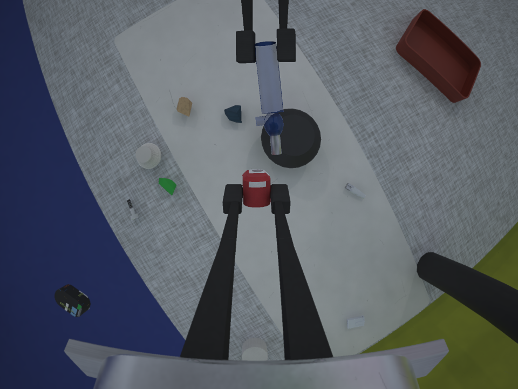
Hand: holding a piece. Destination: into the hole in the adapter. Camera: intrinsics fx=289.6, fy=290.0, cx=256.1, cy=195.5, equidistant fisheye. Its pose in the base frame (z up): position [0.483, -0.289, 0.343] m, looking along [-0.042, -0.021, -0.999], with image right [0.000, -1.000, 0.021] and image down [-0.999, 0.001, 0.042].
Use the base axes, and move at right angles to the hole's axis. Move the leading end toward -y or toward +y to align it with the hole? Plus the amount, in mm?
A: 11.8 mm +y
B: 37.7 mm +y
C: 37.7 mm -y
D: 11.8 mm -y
A

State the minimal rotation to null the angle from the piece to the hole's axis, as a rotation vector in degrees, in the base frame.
[1, 0, -5]

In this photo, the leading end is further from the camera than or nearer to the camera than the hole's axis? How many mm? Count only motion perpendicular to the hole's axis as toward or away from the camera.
Hard to tell from this view: probably between 11.0 mm nearer and 1.0 mm further. I'd look again from closer, or from another side.

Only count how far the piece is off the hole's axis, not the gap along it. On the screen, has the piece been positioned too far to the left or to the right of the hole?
It has been positioned too far to the right.

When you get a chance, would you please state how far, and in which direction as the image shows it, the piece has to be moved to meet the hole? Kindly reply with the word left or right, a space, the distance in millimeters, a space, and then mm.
left 12.0 mm

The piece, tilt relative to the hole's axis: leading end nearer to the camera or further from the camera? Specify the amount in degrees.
0°

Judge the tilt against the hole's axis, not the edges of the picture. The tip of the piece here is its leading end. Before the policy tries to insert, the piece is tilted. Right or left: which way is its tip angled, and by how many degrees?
Right, 5 degrees

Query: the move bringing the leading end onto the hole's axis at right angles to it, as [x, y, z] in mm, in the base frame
[1.0, 11.8, -4.3]
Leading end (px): (276, 153)
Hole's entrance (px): (257, 170)
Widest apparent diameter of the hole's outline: 11 px
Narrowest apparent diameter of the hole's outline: 2 px
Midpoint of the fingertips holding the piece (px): (266, 61)
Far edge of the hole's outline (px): (257, 169)
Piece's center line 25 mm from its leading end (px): (272, 113)
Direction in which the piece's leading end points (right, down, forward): [0.11, 0.95, 0.31]
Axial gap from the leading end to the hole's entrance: 11.3 mm
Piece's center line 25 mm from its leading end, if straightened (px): (276, 113)
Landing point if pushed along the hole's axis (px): (276, 172)
